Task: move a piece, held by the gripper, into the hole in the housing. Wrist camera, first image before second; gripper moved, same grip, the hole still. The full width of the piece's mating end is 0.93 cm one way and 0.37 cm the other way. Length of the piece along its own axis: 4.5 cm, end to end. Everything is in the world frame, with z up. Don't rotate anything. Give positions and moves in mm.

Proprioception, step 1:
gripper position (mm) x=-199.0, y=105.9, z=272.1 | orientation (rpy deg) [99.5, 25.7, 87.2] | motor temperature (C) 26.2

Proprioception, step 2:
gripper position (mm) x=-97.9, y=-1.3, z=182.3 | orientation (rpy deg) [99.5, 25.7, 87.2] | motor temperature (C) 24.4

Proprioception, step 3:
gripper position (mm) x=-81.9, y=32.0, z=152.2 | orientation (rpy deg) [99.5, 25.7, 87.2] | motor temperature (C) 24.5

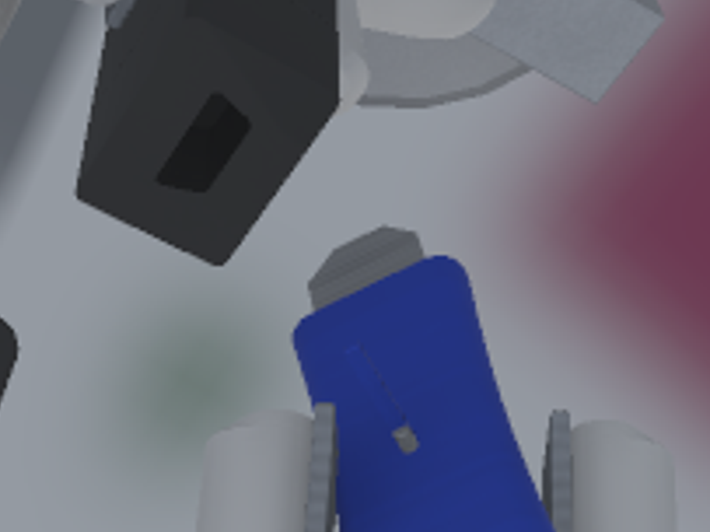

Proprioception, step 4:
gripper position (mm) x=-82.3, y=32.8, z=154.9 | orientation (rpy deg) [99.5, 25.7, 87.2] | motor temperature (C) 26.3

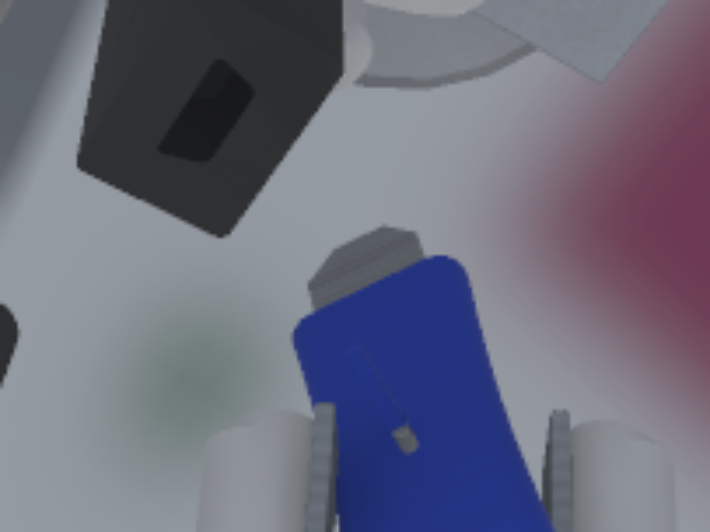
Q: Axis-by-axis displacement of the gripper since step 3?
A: x=-0.4, y=0.8, z=2.7
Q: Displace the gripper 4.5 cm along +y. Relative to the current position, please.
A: x=0.0, y=45.0, z=0.0
